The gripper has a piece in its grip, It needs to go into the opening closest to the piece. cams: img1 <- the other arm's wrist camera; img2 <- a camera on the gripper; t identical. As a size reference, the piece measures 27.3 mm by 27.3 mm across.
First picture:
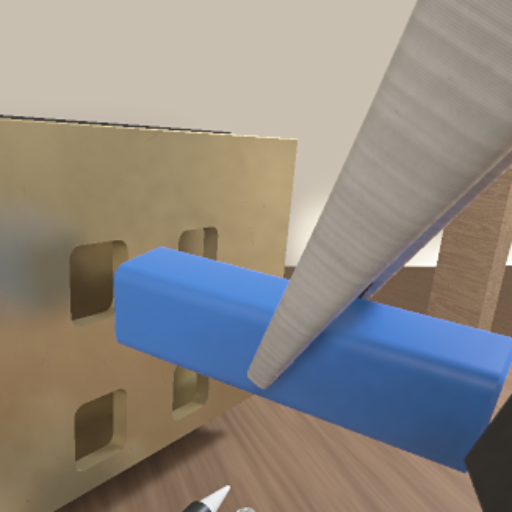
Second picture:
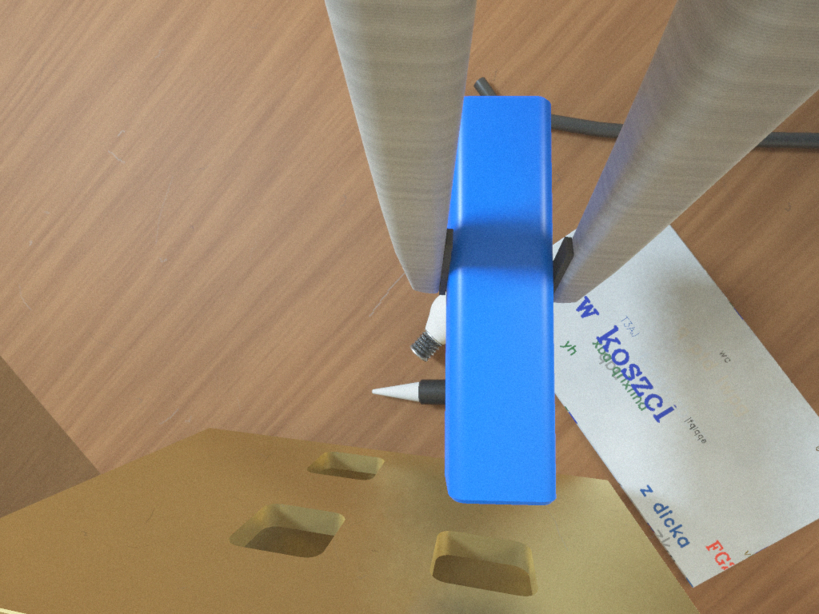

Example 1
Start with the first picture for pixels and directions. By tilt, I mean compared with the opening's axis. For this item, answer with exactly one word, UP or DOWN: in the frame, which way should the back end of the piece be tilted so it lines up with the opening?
UP
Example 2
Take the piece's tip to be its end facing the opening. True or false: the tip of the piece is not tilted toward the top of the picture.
False
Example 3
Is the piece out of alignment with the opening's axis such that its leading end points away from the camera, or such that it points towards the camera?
towards
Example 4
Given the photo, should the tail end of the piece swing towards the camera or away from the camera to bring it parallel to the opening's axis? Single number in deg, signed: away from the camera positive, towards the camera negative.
-6
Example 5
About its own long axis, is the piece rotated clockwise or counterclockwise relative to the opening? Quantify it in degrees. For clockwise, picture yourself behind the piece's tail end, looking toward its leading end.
8° counterclockwise
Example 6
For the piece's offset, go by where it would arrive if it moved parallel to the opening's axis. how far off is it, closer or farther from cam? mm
closer, 1.9 mm
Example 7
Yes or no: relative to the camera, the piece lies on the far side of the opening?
No
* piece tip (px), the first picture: (139,294)
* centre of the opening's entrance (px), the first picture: (100,282)
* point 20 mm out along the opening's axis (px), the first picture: (143,293)
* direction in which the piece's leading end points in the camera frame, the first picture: [-0.83, -0.30, 0.47]
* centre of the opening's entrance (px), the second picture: (483,559)
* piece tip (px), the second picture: (496,489)
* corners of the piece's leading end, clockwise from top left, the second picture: (448,475), (531,477), (554,505), (453,503)
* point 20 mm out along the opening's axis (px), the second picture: (488,487)
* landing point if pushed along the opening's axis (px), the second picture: (490,561)
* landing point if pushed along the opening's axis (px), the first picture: (96,283)
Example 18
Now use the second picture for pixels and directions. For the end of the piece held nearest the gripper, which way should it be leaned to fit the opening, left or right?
right
